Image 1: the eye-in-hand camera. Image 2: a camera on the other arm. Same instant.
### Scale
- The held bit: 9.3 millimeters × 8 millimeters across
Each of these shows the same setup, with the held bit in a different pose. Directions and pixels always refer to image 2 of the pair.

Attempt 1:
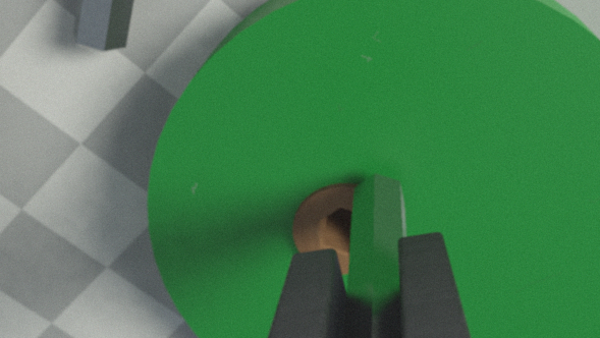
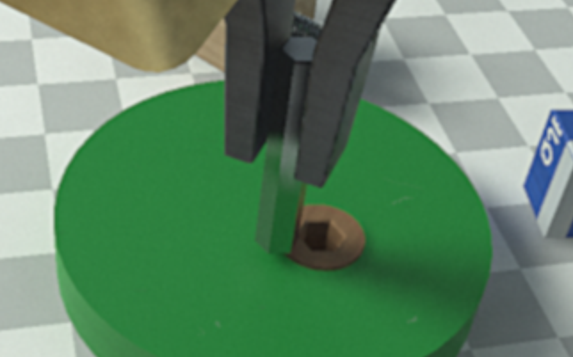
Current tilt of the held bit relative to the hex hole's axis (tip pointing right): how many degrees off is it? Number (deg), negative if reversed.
0

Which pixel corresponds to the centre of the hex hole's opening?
(321, 234)

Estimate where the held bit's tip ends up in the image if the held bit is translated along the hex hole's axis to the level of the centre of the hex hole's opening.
(275, 244)

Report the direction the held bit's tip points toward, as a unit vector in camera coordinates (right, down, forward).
[-0.09, 0.72, 0.69]

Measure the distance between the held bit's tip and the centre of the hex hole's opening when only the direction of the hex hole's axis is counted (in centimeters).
0.10 cm

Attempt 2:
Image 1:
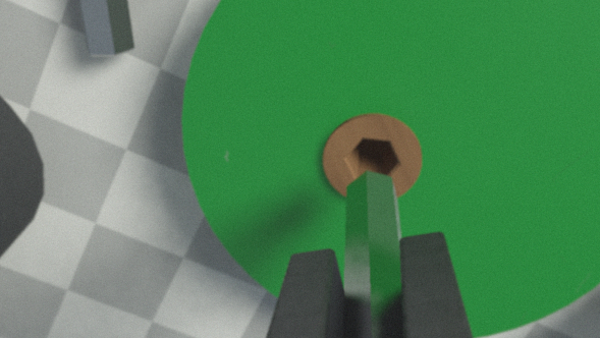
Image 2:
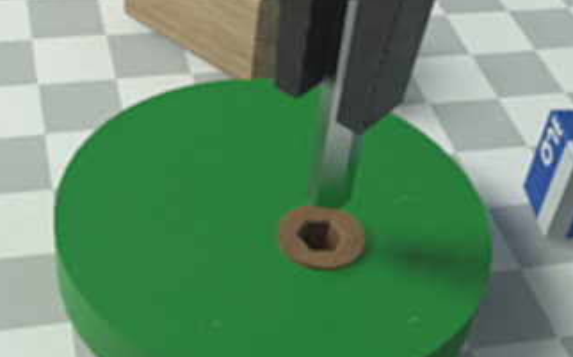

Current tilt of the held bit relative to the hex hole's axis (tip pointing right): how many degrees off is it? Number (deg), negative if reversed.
1

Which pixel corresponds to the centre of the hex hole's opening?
(321, 234)

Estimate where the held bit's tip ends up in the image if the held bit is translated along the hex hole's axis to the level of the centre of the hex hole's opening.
(321, 234)

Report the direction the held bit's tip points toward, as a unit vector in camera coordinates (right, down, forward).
[-0.08, 0.74, 0.66]

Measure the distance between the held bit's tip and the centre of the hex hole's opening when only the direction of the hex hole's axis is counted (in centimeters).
1.08 cm

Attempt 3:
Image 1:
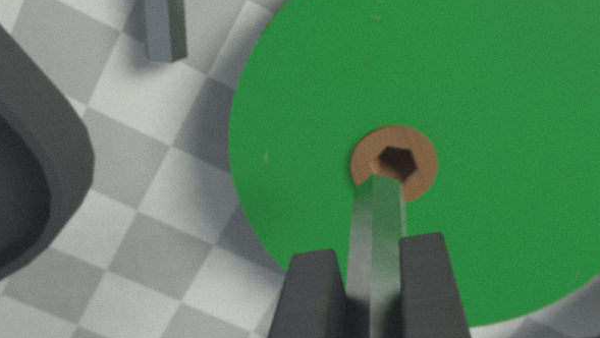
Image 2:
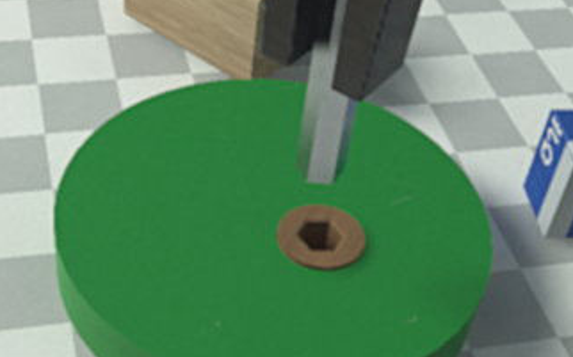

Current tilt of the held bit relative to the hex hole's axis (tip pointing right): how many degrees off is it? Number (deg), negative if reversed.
0

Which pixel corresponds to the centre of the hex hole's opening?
(321, 234)

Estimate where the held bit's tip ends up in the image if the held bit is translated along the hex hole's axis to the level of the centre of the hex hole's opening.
(303, 262)

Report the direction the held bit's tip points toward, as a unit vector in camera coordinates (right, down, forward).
[-0.09, 0.72, 0.69]

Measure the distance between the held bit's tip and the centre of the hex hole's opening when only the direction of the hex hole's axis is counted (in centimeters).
2.54 cm

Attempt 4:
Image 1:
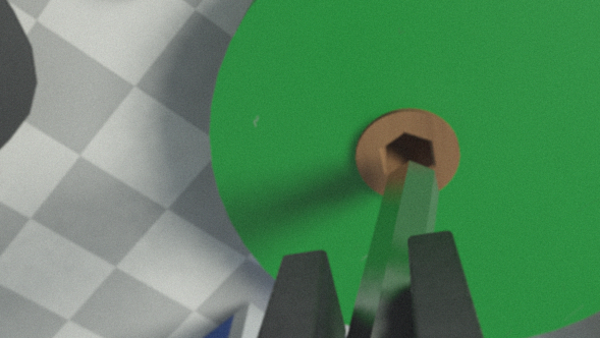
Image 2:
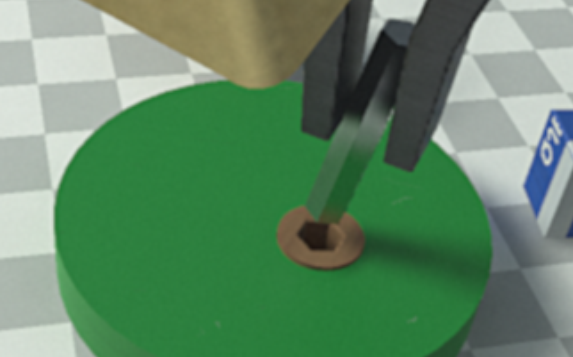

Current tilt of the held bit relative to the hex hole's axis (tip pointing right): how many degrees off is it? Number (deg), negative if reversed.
-9

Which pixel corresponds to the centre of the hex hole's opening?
(321, 234)

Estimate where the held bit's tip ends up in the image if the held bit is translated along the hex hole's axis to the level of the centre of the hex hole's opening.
(321, 230)

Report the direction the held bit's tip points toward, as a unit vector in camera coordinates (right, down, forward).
[-0.24, 0.64, 0.73]

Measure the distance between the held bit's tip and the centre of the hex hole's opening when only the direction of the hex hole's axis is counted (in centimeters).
0.59 cm
